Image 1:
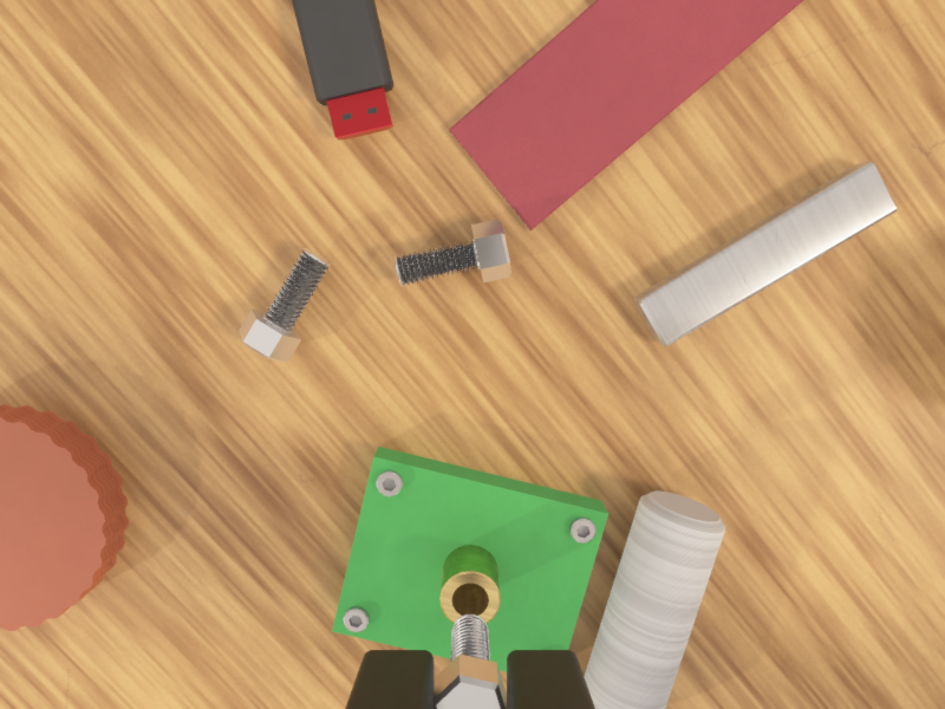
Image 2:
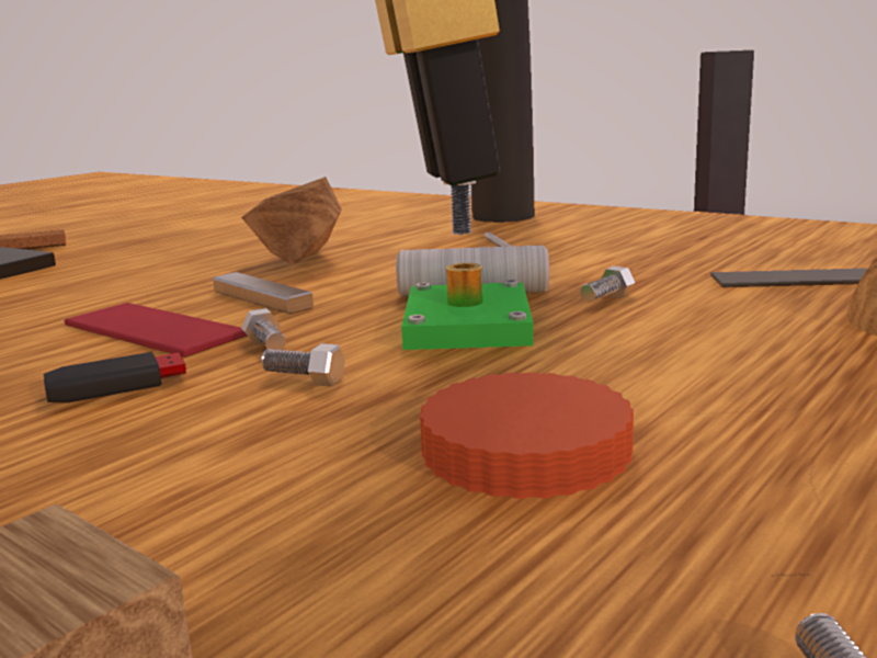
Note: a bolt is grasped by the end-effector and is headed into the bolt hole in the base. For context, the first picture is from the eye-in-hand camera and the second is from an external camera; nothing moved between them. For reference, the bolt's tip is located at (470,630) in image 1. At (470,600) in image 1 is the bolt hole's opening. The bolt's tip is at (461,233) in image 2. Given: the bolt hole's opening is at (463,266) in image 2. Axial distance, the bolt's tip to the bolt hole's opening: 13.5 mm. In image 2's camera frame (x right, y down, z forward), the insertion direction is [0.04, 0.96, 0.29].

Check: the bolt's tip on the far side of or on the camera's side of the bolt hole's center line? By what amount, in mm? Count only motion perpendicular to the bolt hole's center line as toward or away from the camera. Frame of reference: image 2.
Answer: Camera's side, 0.1 mm
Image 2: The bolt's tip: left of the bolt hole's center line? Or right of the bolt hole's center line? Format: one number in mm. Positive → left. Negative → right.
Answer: 0.3
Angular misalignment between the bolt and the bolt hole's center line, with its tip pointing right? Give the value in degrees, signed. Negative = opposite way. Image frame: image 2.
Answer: 0.0
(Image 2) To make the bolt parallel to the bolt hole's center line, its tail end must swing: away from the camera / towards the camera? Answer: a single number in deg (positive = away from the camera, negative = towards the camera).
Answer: 0.0
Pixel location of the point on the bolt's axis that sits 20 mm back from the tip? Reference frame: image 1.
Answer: (470,687)
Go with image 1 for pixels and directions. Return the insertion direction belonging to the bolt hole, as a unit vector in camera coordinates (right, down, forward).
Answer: [0.00, -0.15, 0.99]
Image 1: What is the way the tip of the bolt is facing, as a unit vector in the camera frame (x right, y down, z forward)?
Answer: [0.00, -0.15, 0.99]
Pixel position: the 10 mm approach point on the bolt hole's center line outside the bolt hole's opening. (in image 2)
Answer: (462,241)
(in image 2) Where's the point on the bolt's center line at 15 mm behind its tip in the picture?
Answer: (460,195)
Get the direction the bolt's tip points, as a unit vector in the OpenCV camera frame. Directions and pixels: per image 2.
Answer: [0.04, 0.96, 0.29]
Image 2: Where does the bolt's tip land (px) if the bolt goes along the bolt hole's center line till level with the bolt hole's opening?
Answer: (463,266)
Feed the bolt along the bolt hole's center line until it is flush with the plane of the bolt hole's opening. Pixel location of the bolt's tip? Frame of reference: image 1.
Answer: (470,598)
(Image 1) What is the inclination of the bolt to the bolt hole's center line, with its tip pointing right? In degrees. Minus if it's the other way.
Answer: 0.0
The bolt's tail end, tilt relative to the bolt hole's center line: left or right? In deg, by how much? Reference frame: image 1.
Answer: 0.0 deg
